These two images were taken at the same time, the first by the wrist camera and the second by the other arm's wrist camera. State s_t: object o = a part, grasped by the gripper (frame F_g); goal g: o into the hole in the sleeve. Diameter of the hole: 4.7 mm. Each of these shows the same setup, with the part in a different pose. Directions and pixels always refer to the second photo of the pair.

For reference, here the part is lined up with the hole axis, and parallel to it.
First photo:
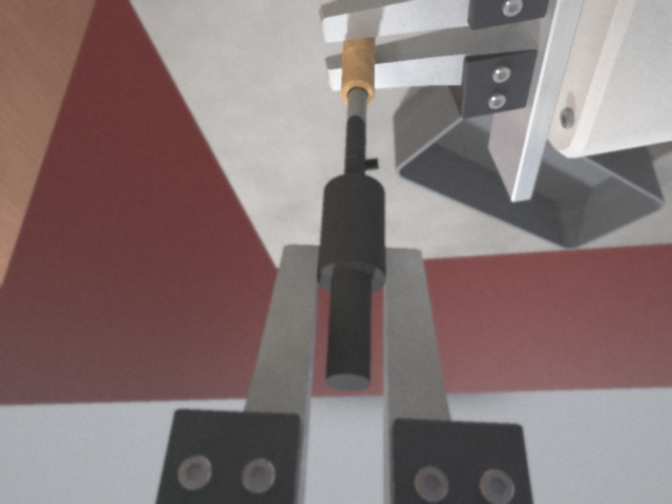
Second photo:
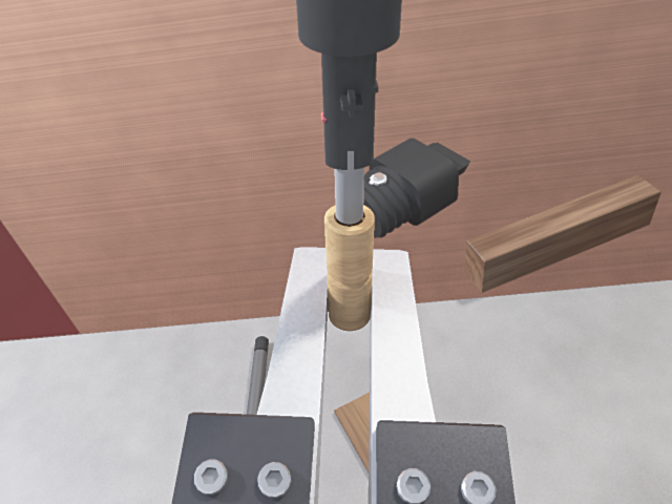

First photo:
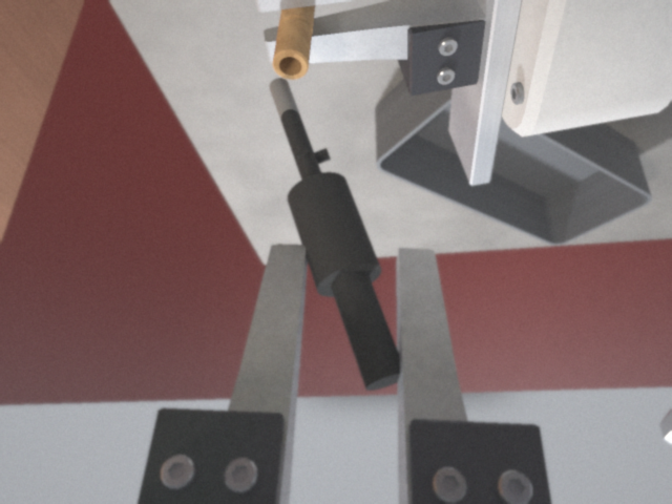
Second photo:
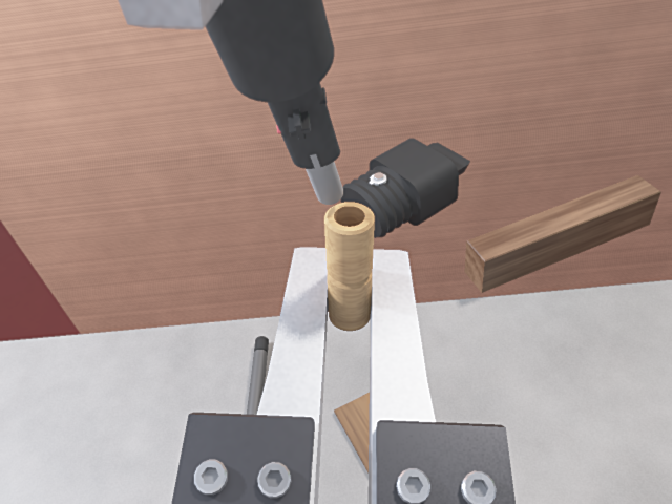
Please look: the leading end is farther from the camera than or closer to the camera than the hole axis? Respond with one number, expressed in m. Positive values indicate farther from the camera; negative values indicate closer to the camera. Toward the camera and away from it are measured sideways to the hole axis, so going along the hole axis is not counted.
0.0029
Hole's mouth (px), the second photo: (349, 216)
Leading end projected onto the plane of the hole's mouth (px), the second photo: (330, 203)
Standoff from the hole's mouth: 0.0020 m

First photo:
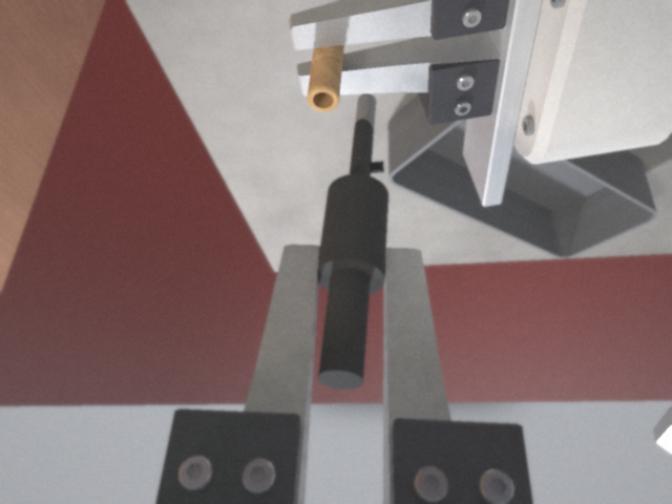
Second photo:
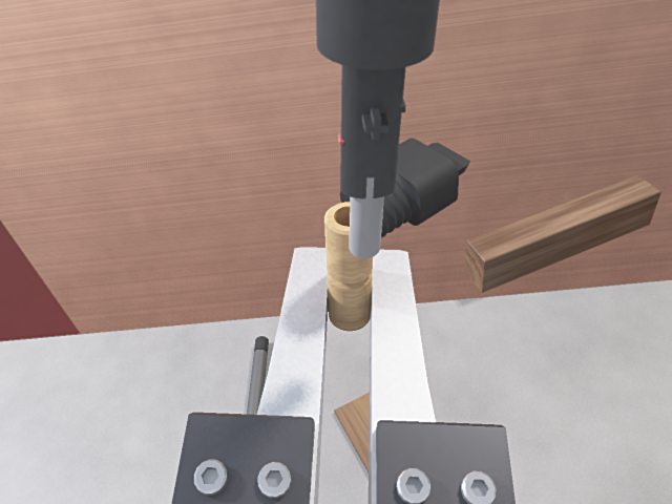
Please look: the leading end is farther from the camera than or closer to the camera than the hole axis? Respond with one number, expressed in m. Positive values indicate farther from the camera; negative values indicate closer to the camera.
-0.0101
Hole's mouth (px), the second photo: (349, 216)
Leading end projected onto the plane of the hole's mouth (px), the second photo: (364, 265)
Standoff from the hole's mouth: 0.0032 m
